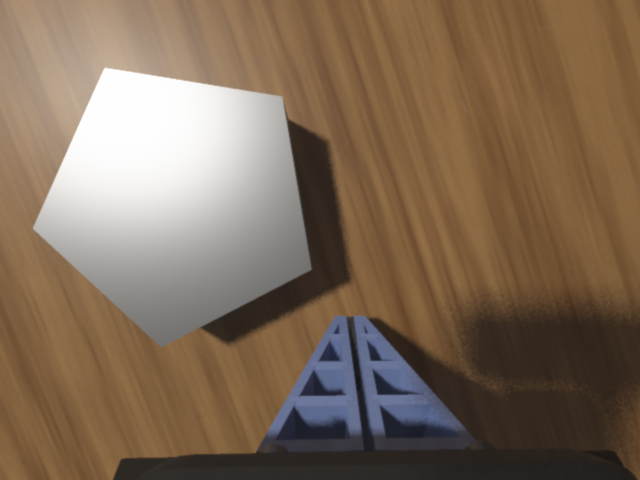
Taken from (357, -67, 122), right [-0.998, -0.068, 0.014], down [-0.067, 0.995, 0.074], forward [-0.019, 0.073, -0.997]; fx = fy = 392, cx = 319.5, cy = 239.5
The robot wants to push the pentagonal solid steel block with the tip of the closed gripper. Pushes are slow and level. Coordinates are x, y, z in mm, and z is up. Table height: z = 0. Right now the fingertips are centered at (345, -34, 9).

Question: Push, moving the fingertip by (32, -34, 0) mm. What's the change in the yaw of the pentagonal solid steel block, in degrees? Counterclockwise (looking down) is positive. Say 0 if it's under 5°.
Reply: 16

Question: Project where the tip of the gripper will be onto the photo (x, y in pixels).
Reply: (246, 199)

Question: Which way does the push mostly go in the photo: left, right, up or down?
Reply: up

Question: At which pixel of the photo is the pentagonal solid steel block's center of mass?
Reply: (193, 204)
